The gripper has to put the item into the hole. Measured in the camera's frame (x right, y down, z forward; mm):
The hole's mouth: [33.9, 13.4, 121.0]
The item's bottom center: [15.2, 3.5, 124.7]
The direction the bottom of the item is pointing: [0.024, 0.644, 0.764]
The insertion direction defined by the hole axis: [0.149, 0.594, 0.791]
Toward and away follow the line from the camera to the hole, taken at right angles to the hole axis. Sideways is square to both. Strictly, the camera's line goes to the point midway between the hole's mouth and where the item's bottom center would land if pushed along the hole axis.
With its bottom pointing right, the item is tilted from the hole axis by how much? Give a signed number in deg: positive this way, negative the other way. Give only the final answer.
-6.6
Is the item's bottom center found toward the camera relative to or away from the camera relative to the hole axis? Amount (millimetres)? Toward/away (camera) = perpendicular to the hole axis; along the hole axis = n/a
Away, 7.6 mm
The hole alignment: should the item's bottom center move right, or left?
Right
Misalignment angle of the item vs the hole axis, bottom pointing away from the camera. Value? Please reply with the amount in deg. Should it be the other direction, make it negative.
-4.2
